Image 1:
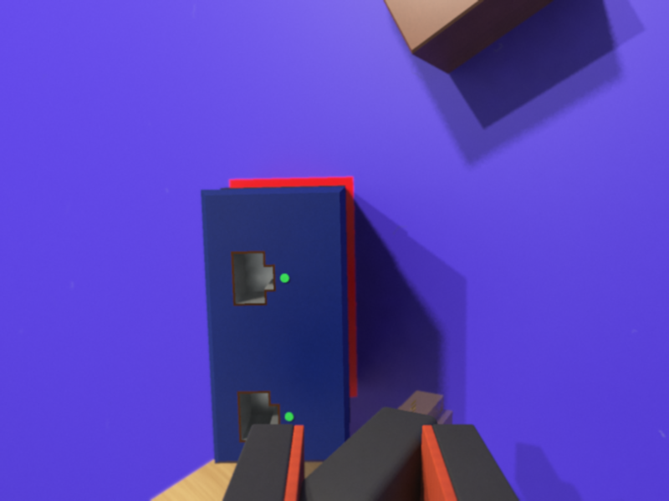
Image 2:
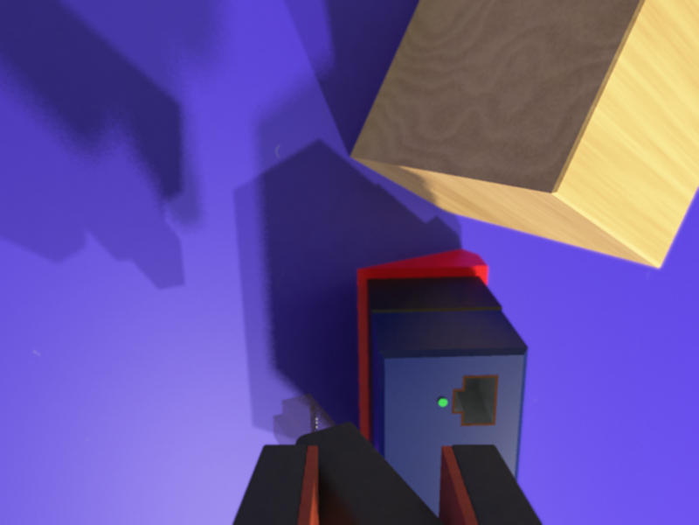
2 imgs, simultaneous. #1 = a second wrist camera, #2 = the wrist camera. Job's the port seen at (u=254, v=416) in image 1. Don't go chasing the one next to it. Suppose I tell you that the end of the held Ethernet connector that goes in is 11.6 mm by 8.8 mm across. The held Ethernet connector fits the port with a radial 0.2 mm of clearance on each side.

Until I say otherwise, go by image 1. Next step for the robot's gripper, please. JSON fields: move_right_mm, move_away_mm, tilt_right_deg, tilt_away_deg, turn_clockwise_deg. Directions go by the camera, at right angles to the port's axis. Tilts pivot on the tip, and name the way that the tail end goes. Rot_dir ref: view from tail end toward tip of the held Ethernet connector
{"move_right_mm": -42.0, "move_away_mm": 1.8, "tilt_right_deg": 27, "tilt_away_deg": 1, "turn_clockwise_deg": -1}
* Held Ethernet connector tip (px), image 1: (429, 416)
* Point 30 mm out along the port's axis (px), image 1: (230, 482)
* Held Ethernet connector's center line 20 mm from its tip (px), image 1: (400, 451)
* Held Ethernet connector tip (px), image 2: (296, 419)
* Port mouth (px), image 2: (479, 400)
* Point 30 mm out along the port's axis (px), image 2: (517, 487)
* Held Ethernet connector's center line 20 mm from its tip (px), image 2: (335, 470)
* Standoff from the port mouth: 0.40 cm
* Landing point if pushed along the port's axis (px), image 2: (297, 409)
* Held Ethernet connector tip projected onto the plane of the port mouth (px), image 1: (427, 409)
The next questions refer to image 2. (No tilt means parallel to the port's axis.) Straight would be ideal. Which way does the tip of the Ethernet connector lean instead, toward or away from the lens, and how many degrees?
Toward the lens, 5°
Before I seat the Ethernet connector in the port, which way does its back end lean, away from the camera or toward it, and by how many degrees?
Away from the camera, by 5 degrees.
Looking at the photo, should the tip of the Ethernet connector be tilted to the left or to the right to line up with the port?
To the right.
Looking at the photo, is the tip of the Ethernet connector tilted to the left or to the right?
To the left.
